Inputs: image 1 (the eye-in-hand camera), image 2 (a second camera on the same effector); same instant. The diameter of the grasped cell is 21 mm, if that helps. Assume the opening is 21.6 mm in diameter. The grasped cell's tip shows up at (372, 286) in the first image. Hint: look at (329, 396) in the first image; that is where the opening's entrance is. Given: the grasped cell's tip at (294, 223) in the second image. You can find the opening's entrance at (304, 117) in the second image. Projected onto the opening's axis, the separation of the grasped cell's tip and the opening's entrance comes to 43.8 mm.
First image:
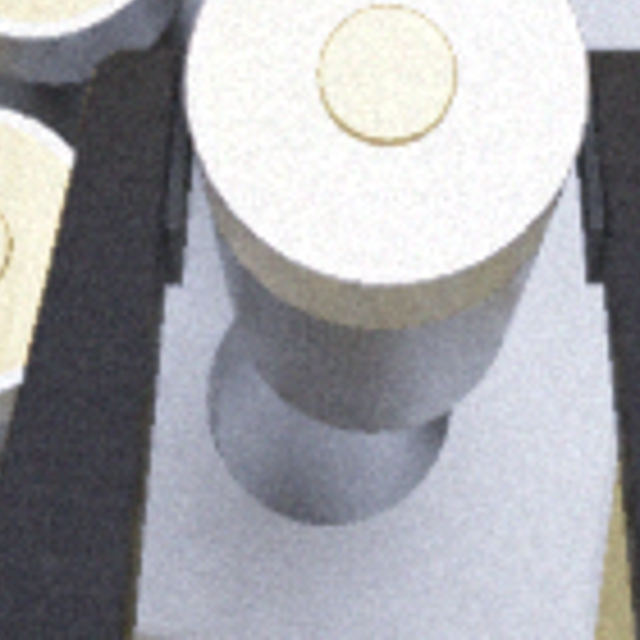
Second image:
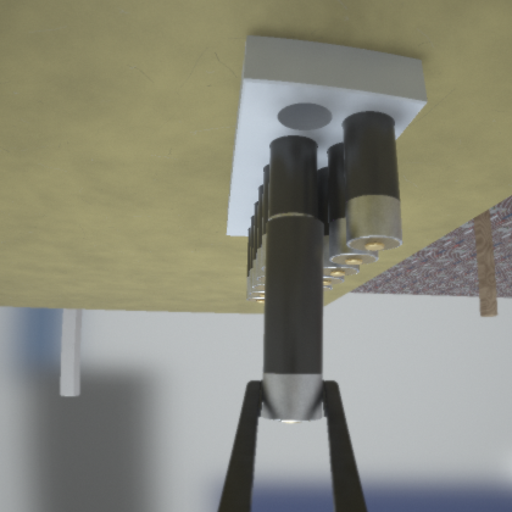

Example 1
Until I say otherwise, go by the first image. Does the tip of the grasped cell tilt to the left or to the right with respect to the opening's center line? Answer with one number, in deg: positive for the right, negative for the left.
0

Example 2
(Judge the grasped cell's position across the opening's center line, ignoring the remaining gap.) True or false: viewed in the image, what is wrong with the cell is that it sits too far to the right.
True

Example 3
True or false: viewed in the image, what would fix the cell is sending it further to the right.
False

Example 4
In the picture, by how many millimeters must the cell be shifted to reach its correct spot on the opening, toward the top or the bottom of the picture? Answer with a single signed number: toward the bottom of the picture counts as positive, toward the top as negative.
+2.8 mm

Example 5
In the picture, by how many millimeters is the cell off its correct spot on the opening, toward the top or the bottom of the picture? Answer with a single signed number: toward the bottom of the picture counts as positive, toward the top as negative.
-2.8 mm

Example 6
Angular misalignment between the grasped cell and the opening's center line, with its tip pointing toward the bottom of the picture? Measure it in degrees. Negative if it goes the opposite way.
0
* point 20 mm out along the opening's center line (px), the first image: (326, 366)
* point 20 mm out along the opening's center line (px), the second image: (305, 162)
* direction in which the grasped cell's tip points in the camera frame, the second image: [0.01, -0.99, 0.14]
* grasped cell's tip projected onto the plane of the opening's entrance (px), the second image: (295, 120)
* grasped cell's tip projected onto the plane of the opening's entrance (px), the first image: (371, 363)

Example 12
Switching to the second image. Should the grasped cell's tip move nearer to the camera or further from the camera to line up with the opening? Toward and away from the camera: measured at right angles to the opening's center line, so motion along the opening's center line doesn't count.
nearer

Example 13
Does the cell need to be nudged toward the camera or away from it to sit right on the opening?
Toward it
